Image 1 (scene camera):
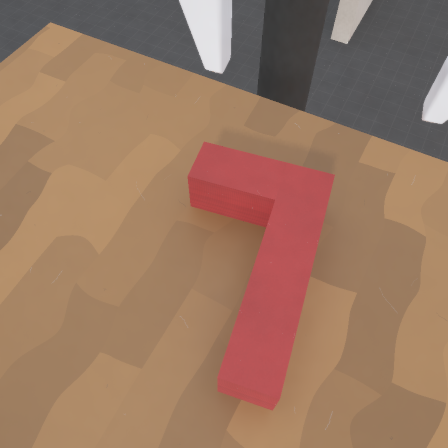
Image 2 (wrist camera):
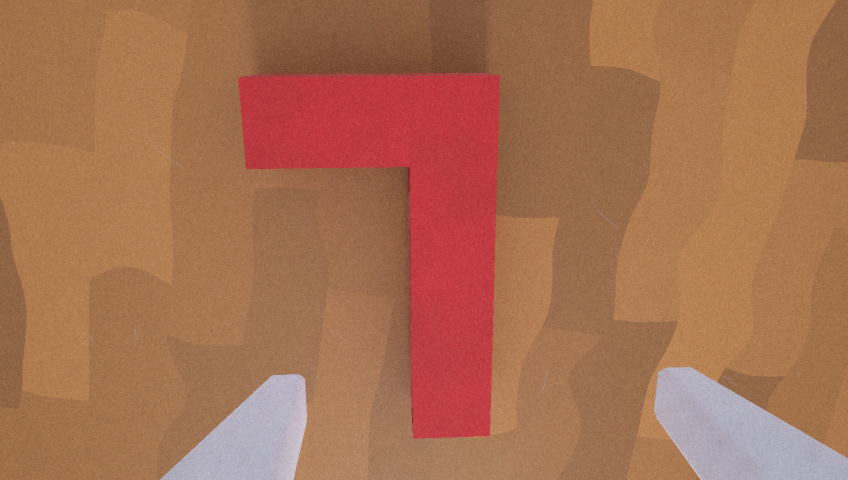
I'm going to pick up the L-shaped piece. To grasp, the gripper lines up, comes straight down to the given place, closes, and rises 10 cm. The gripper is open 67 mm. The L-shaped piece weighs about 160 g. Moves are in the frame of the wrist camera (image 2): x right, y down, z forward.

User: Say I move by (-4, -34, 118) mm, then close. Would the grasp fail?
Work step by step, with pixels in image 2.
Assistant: Open fingertips: (353, 229) and (531, 227)
Their height above the table: 14 mm
Way in: clear.
The fingers overlap it by 18 mm from their tips.
Width at the pads: 29 mm
Once gripped, the pads press on it head-on.
Weight: about 160 g
Center of mass: (416, 219), 12 mm horizontally from the middle of where it's gripped
The pads can hold that.
Answer: No.
